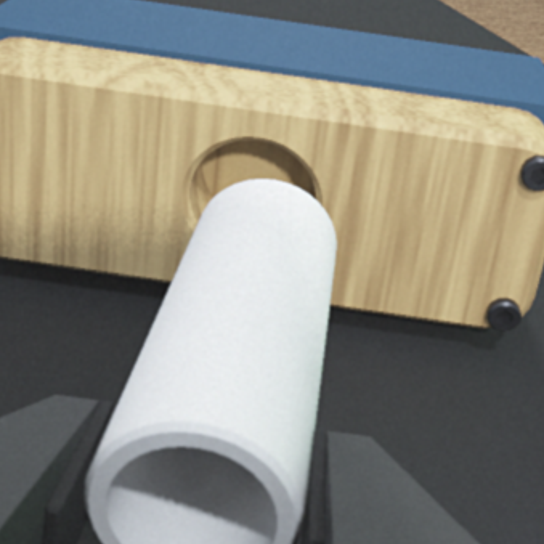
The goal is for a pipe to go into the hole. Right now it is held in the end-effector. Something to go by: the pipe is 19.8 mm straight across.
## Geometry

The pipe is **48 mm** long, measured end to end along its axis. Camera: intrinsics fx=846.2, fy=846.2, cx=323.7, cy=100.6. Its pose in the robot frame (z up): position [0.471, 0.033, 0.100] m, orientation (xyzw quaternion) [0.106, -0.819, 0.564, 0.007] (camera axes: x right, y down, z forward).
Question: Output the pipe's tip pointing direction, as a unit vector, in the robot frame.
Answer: [0.09, -1.00, -0.01]

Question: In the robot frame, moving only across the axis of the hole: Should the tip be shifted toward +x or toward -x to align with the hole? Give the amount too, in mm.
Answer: +x, 5.2 mm

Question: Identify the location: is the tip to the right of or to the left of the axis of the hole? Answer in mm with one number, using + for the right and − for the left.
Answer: 3.9

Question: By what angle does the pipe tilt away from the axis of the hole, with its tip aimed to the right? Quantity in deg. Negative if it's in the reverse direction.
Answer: 1

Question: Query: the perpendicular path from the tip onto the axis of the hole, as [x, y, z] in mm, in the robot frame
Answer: [5.2, 0.6, -10.8]

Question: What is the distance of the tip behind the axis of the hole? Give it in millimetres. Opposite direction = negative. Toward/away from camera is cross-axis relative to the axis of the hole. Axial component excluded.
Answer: -11.3

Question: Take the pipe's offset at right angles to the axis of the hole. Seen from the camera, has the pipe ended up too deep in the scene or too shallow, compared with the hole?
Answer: Too shallow

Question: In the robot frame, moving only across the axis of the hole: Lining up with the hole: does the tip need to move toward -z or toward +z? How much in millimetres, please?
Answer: -z, 10.8 mm

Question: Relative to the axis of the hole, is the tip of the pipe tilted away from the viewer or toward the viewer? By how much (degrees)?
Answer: 0 degrees
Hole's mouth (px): [251, 201]
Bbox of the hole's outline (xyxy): [188, 142, 316, 257]
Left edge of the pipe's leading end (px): [198, 224]
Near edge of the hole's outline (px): [266, 145]
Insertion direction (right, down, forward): [0.06, -0.36, 0.93]
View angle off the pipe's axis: 31 degrees
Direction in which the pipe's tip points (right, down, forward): [0.08, -0.35, 0.93]
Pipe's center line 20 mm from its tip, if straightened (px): [246, 329]
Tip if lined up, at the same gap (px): [222, 301]
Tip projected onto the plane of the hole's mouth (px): [287, 152]
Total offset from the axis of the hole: 12.0 mm
